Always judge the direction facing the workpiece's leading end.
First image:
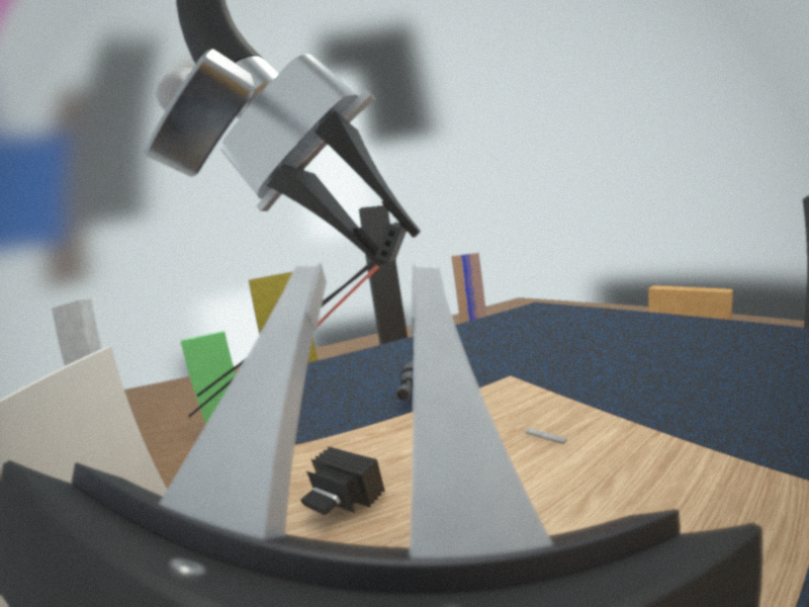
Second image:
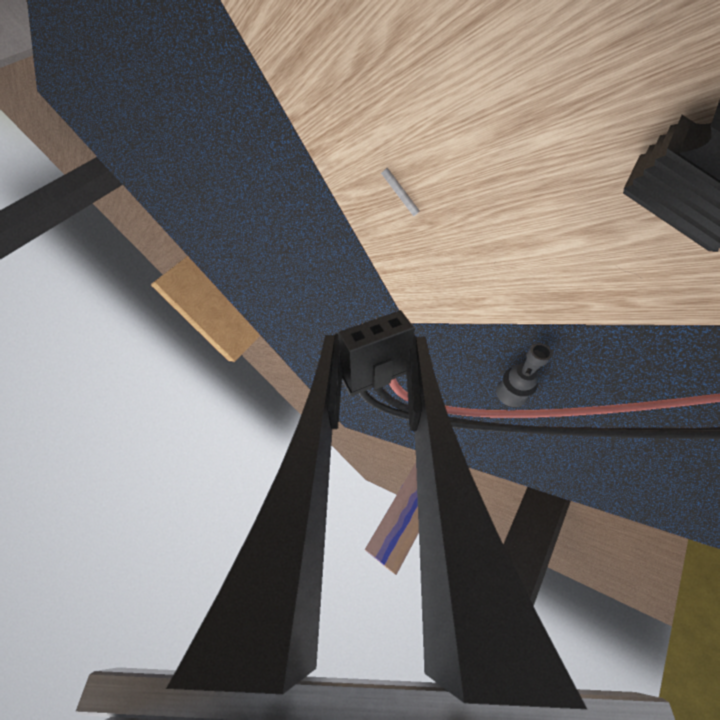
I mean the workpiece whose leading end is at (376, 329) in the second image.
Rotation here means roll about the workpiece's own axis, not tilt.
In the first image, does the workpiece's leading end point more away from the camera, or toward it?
toward
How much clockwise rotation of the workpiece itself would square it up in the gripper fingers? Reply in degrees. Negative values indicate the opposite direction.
27
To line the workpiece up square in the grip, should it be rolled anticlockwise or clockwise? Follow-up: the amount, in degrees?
27° clockwise
